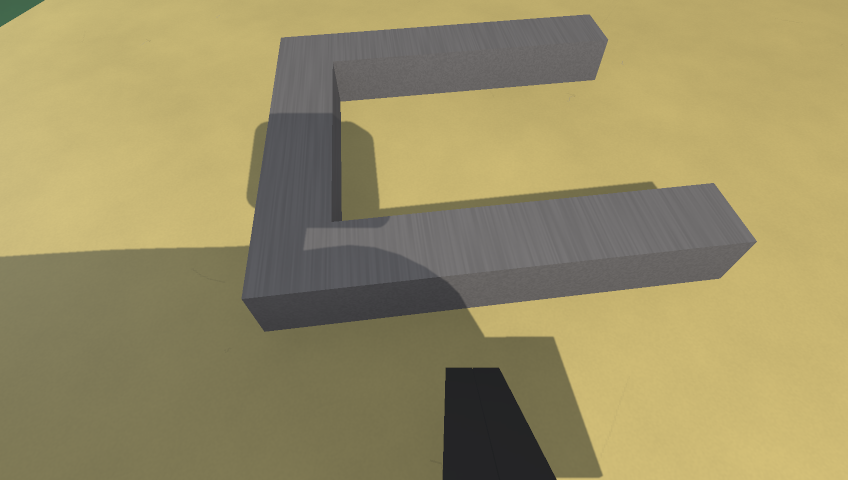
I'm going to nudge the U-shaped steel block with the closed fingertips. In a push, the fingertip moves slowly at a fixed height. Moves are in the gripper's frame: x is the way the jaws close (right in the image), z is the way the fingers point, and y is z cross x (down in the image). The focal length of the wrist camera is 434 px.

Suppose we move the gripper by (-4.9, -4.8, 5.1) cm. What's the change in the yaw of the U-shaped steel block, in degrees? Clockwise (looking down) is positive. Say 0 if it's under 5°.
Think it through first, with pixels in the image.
The push goes from (471, 388) to (315, 185).
In the image, it goes mostly up.
The center of mass is at (426, 140). Projected to the push's height, it's at (426, 146).
The push's line passes left of the center of mass.
Pushing up, left of the center of mass, turns it clockwise.
Answer: 22
